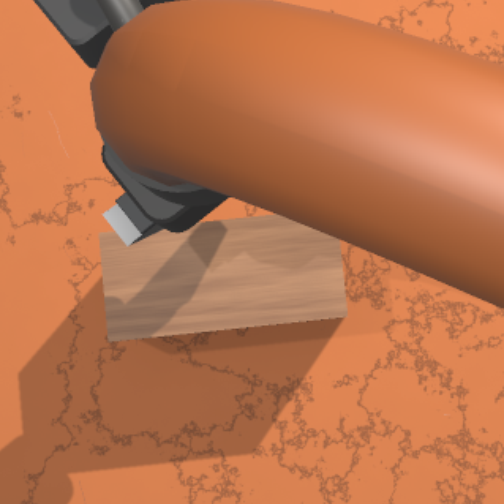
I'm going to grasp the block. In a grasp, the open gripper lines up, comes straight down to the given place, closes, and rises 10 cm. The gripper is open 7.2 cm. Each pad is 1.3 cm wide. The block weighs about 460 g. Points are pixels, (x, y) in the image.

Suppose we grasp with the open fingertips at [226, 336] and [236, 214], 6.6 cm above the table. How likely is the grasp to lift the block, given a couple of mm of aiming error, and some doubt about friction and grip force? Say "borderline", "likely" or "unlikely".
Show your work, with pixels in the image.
Way in: clear.
The fingers overlap it by 2.4 cm from their tips.
Width at the pads: 6.5 cm
Once gripped, the pads press on it about 10° from head-on.
Weight: about 460 g
Center of mass: [230, 277], 0.3 cm horizontally from the middle of where it's gripped
The pads can hold that.
Answer: likely
